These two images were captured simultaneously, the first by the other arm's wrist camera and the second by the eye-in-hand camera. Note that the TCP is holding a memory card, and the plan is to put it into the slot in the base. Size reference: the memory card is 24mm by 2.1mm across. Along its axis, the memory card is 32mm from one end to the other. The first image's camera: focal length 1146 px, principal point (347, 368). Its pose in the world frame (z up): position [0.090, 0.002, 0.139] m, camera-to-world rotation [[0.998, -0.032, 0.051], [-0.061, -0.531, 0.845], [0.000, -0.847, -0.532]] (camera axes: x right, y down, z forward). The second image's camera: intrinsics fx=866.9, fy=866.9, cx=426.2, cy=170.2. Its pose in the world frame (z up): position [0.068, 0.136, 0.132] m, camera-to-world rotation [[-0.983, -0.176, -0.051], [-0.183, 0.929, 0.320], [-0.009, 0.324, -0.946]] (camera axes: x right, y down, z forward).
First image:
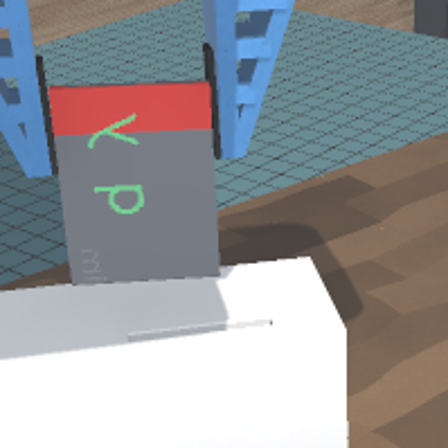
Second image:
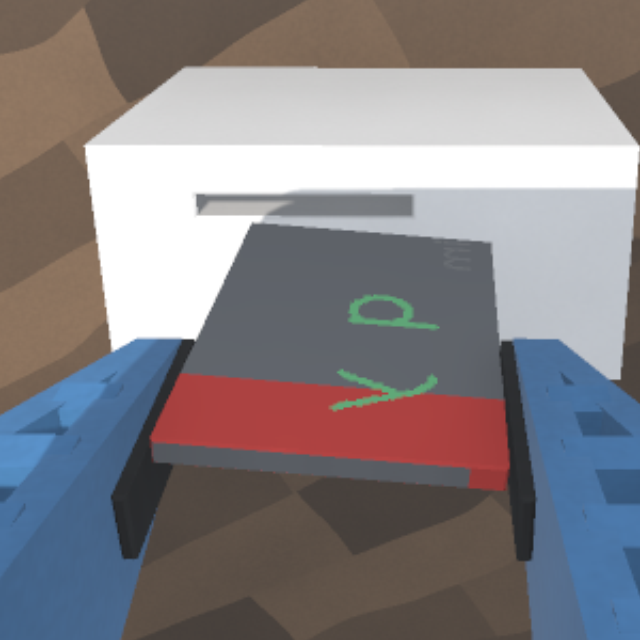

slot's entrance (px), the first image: (201, 328)
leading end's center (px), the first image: (146, 278)
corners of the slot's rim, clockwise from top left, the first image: (128, 333), (270, 316), (273, 323), (130, 341)
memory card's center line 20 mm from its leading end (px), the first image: (136, 160)
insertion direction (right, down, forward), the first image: [0.00, 0.85, 0.53]
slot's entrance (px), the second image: (303, 206)
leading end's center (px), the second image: (371, 240)
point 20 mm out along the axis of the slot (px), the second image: (272, 286)
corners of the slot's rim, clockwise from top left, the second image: (194, 195), (412, 196), (412, 217), (196, 216)
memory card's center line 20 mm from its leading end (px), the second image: (349, 359)
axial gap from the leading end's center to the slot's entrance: 11 mm
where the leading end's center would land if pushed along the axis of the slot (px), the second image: (377, 201)
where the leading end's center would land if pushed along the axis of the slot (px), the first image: (152, 336)

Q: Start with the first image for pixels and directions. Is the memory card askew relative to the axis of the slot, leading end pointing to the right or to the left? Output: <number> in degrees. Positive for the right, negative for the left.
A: -1

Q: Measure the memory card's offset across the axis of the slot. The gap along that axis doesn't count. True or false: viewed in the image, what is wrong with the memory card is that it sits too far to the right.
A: False

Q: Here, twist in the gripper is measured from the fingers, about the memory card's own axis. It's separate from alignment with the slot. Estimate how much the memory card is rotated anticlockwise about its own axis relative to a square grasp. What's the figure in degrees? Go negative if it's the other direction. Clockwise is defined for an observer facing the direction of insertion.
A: -5

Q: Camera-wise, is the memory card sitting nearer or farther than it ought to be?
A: nearer

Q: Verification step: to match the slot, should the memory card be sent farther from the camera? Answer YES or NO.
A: YES

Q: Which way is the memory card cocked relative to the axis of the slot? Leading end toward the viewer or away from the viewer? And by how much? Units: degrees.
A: 5 deg toward

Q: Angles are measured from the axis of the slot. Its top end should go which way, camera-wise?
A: Toward the camera.

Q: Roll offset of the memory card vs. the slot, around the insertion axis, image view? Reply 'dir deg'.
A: cw 5

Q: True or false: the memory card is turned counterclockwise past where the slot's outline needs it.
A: False
